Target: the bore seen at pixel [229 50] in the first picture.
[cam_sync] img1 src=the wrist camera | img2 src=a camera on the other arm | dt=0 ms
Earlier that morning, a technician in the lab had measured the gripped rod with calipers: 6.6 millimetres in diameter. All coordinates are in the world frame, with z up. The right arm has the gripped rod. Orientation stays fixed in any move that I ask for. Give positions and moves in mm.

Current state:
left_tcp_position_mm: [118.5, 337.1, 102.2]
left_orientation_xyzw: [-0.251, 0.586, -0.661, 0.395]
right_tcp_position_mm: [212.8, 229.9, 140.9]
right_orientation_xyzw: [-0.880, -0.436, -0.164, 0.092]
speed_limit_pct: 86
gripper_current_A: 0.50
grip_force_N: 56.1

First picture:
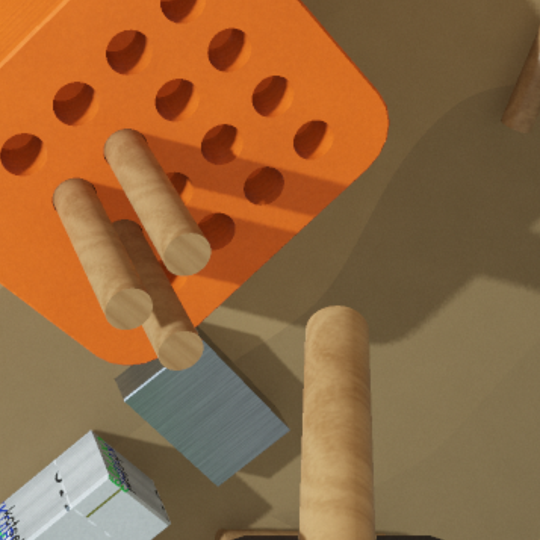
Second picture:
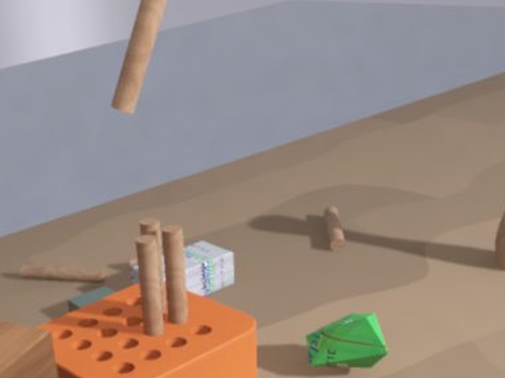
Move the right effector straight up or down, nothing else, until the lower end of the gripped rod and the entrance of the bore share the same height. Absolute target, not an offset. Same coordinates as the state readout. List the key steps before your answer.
Now at [212.8, 229.9, 140.9]
Move by [0.0, 0.0, -78.3]
x: 212.8 + 0.0 = 212.8
y: 229.9 + 0.0 = 229.9
z: 140.9 - 78.3 = 62.6
Answer: [212.8, 229.9, 62.6]
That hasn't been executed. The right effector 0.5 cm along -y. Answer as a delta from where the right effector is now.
[0.0, -5.0, 0.0]
